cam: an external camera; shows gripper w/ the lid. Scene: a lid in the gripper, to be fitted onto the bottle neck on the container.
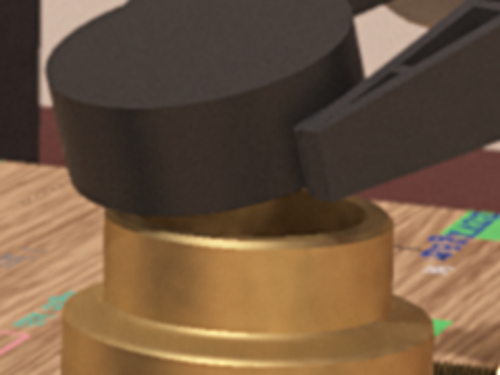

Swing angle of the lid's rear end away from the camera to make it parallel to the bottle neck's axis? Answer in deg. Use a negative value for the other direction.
+13
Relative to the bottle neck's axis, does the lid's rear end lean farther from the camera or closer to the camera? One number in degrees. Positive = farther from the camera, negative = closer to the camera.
-13
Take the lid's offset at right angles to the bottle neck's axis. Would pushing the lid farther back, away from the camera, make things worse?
Yes
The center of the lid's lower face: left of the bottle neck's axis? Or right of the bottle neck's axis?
Left
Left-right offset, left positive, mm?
5 mm
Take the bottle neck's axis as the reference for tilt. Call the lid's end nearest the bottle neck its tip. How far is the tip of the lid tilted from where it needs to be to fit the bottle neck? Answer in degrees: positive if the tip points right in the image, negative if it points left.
+12°
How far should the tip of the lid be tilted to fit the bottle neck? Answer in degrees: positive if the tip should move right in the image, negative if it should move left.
-12°
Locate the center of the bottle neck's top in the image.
(248, 210)
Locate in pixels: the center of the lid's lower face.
(220, 145)
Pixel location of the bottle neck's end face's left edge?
(110, 204)
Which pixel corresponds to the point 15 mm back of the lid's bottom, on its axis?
(203, 68)
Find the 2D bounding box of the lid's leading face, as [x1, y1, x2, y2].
[69, 79, 374, 217]
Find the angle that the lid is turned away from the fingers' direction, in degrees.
90
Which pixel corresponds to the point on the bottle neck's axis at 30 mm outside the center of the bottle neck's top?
(251, 40)
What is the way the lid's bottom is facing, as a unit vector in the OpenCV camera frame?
[0.23, 0.94, 0.26]
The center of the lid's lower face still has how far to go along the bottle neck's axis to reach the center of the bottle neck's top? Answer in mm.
11 mm
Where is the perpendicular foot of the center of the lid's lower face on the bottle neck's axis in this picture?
(249, 149)
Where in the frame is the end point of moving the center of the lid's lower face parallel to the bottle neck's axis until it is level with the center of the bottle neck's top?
(219, 205)
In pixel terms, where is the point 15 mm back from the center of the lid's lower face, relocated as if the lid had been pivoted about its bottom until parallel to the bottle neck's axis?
(221, 61)
